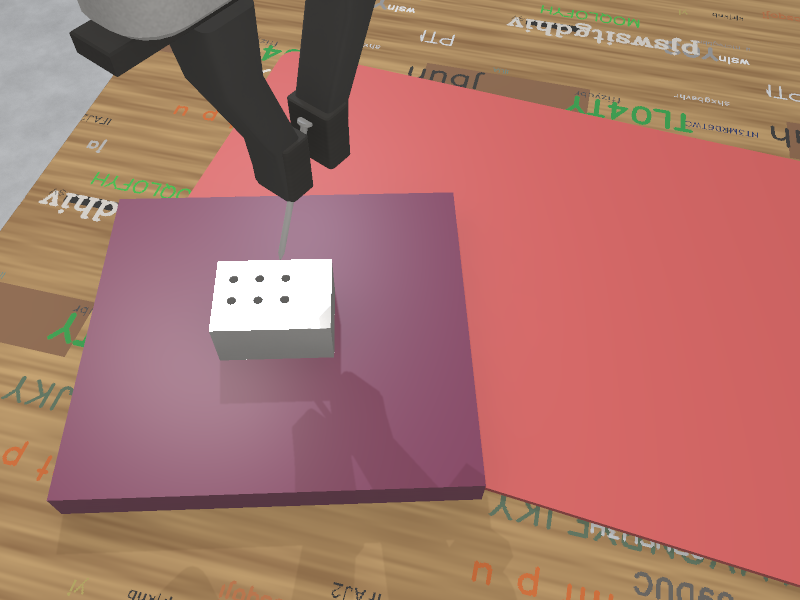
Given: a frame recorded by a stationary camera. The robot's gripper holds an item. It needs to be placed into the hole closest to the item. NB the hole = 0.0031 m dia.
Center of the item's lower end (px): x=279, y=260
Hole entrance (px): x=285, y=278
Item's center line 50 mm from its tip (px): x=302, y=138
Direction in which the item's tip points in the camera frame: [-0.24, 0.76, 0.60]
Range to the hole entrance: 27.9 cm
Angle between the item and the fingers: 22 deg
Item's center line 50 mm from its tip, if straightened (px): x=260, y=161
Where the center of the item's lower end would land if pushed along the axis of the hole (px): x=283, y=278

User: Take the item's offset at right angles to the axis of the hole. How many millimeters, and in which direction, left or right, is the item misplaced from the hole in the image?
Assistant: 0.9 mm, left

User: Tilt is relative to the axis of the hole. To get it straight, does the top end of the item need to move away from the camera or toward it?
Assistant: Toward

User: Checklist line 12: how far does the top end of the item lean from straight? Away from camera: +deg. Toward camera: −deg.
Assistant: 14°

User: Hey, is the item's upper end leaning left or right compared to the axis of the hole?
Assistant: Right

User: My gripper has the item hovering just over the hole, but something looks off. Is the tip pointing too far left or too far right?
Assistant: Too far left.
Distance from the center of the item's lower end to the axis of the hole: 0.9 mm
